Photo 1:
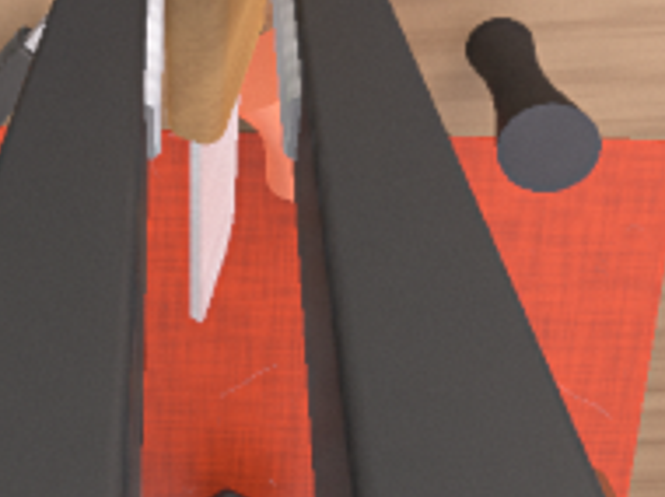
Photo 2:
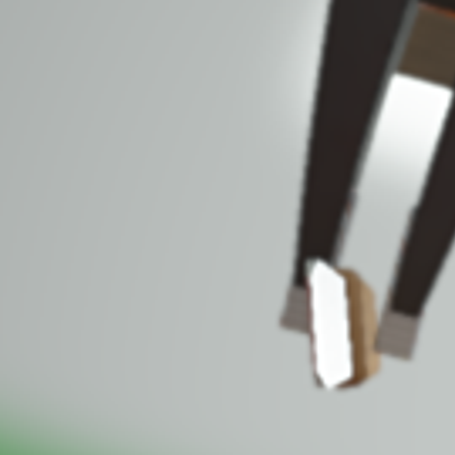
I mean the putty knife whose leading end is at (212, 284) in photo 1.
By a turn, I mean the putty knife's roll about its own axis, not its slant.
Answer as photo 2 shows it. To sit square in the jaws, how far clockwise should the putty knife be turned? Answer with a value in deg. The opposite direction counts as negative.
20
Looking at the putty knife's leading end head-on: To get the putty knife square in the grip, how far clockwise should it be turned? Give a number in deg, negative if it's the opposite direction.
20
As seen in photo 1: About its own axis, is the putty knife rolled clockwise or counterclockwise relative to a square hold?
clockwise
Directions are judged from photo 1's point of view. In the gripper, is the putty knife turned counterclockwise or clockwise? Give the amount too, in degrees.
clockwise, 20 deg
